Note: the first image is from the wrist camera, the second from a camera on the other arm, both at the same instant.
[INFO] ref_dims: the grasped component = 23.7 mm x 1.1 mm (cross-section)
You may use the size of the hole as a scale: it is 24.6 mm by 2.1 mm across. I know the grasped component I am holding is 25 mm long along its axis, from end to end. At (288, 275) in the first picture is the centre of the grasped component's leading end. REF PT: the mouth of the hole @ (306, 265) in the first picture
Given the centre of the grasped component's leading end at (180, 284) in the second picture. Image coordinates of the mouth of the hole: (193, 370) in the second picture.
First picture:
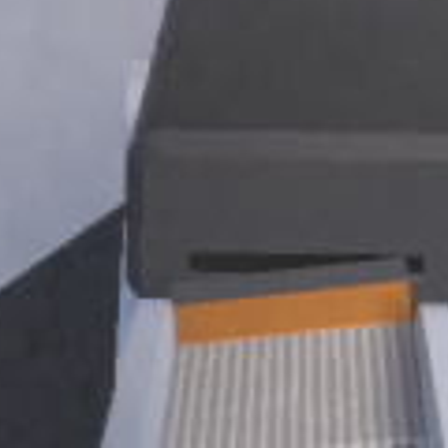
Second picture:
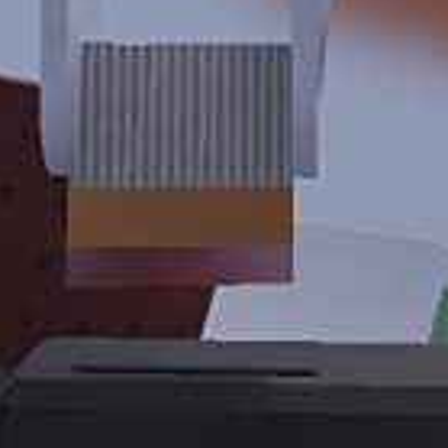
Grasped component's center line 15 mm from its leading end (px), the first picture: (286, 374)
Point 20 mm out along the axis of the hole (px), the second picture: (195, 168)
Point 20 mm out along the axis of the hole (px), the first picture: (306, 392)
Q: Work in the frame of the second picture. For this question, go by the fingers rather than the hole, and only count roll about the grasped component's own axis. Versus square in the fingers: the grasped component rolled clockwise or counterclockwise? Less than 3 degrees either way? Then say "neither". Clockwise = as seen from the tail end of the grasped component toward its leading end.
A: Counterclockwise
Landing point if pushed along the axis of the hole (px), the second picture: (179, 360)
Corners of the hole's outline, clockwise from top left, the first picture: (190, 254), (421, 258), (421, 276), (190, 273)
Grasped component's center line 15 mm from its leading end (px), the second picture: (181, 138)
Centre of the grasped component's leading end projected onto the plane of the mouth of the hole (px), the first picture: (289, 232)
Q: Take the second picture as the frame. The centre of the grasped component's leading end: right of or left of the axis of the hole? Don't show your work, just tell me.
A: Left
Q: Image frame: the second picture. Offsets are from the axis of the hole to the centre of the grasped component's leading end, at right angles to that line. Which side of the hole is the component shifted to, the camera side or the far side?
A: The far side, 3.8 mm.
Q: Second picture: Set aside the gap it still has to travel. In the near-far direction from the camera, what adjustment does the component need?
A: Move it nearer the camera.
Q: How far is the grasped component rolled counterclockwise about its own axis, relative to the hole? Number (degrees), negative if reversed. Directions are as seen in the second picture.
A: 7
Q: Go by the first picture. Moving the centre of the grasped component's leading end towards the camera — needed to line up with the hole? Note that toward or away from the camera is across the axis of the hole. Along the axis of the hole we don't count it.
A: No
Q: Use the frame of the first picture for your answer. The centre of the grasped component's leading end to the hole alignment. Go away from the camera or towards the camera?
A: Away
